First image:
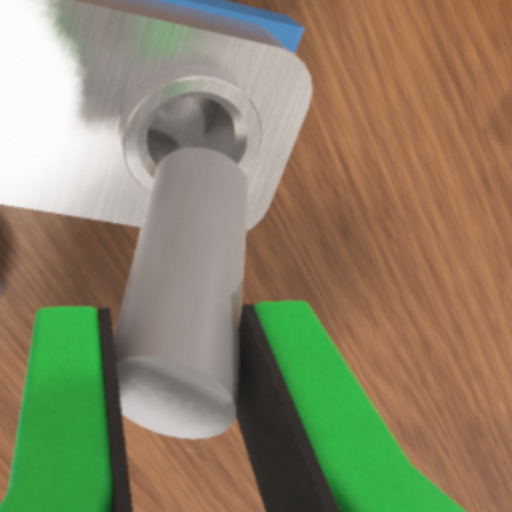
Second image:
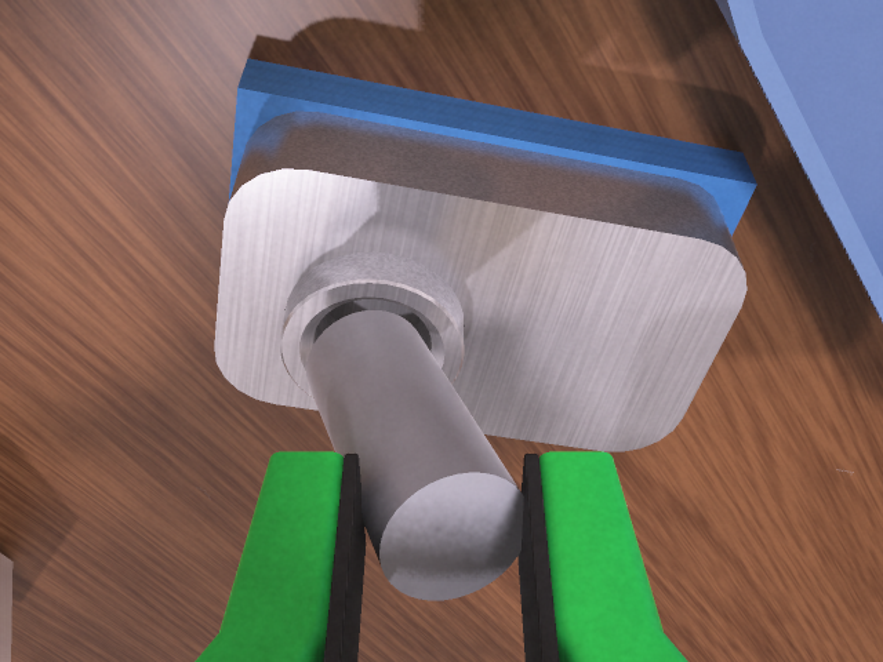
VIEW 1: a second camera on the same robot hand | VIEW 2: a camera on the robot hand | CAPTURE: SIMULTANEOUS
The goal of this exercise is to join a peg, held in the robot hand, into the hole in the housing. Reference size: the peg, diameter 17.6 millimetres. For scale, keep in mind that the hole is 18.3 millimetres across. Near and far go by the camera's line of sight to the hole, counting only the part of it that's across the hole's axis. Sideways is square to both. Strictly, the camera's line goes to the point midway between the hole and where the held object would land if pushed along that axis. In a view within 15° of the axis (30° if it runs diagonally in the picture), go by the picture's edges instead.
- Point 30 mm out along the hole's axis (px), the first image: x=237, y=243
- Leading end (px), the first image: x=200, y=183
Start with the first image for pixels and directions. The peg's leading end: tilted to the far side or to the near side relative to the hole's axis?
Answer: Near side
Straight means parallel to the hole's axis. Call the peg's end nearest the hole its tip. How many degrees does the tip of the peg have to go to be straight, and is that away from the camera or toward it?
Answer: 3°, away from the camera
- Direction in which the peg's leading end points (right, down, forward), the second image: [-0.31, -0.45, 0.83]
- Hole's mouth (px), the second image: x=372, y=353
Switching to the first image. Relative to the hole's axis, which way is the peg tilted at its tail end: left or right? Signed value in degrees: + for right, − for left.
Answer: -22
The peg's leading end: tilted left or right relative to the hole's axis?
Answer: Right
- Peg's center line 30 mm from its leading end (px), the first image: x=178, y=329
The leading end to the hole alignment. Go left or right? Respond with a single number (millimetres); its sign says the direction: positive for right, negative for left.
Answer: 1.8
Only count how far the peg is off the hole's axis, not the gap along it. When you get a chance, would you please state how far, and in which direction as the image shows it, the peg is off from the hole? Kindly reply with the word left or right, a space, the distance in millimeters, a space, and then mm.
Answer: left 1.8 mm
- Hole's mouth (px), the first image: x=193, y=142
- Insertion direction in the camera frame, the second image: [0.00, -0.65, 0.76]
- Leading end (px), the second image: x=366, y=364
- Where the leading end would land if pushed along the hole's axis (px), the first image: x=192, y=162
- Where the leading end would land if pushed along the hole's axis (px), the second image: x=369, y=331
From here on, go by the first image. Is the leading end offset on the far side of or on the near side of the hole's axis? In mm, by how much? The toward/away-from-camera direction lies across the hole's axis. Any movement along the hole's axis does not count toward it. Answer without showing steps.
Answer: Far side, 4.2 mm
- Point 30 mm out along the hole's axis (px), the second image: x=359, y=508
